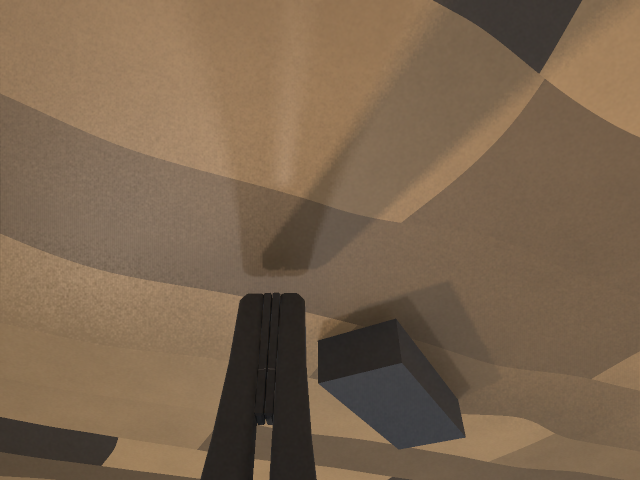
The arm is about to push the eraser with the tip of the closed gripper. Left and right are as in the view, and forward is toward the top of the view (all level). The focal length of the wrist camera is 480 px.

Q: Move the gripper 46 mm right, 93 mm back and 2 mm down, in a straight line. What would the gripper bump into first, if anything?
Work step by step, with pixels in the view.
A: Path of the gripper's tip: (273, 298) to (418, 440)
Height above the table: 5 mm to 2 mm
After 22 mm, a finger hits the eraser at (346, 376).
Answer: The eraser
